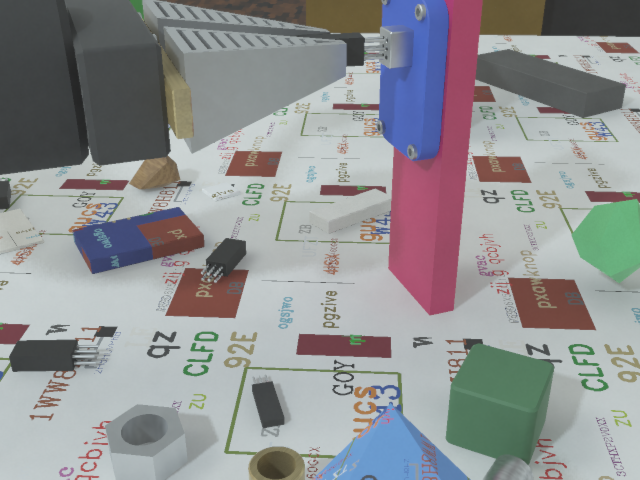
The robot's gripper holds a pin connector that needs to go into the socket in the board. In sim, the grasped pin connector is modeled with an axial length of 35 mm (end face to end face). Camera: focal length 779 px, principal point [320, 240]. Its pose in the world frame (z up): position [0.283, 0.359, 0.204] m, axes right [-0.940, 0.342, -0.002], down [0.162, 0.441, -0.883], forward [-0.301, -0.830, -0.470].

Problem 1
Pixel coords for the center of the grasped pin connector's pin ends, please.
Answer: [383, 47]

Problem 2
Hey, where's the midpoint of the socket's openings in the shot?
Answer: [384, 47]

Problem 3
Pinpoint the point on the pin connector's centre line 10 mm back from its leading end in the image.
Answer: [359, 49]

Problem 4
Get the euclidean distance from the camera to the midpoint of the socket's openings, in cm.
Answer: 32.9 cm

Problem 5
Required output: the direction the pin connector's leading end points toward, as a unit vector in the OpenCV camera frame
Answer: [0.98, -0.10, 0.19]

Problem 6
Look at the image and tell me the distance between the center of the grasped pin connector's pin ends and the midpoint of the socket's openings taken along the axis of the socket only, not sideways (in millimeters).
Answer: 0.5

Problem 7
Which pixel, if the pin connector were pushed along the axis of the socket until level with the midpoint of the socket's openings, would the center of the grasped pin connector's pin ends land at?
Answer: [384, 47]

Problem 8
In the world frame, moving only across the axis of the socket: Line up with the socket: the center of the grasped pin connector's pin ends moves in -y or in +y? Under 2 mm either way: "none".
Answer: none

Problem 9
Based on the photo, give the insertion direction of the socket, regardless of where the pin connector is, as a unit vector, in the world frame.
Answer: [-1.00, 0.00, 0.00]

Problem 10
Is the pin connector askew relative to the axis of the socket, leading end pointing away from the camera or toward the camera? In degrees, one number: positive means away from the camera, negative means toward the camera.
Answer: -7.5

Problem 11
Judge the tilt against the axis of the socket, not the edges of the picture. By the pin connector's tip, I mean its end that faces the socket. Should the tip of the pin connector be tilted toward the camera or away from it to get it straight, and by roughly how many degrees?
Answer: Away from the camera, 7.5°

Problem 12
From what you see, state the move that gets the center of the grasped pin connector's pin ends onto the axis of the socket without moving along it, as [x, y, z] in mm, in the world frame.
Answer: [0.0, 0.2, 0.0]

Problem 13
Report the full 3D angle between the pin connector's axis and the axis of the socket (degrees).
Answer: 7.8

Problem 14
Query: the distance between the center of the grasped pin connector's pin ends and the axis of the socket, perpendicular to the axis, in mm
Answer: 0.2
